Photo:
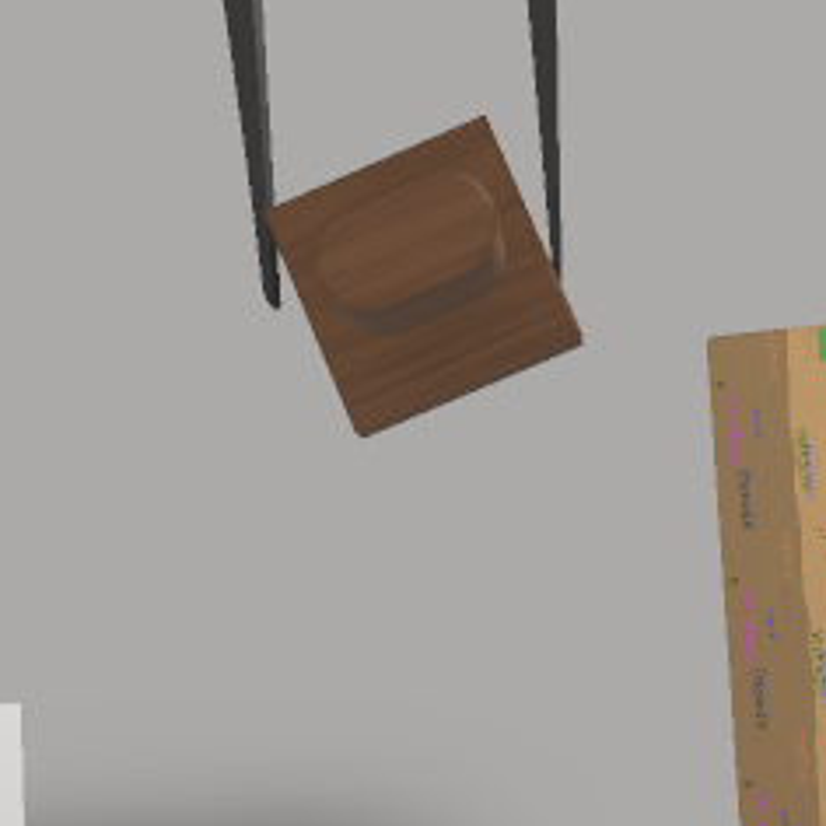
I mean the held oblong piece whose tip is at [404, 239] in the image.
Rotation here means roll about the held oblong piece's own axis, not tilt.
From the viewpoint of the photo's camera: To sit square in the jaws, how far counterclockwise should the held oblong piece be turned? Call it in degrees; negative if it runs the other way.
-18

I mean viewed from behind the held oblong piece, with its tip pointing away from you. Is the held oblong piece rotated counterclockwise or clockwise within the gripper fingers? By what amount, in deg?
18° clockwise

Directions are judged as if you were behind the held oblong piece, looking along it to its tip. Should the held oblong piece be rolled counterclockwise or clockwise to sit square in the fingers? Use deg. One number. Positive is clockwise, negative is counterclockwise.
-18

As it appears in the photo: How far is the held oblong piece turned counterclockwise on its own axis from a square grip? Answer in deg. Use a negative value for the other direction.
18
